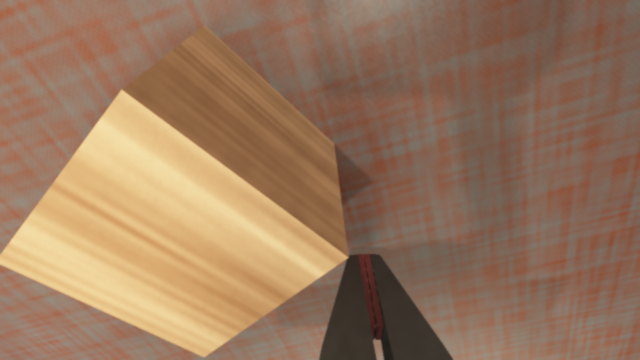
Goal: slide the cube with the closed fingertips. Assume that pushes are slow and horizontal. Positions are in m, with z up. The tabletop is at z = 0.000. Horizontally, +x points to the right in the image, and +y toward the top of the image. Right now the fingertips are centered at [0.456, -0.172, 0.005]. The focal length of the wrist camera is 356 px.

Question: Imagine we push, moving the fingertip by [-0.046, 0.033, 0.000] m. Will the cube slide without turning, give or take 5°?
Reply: No
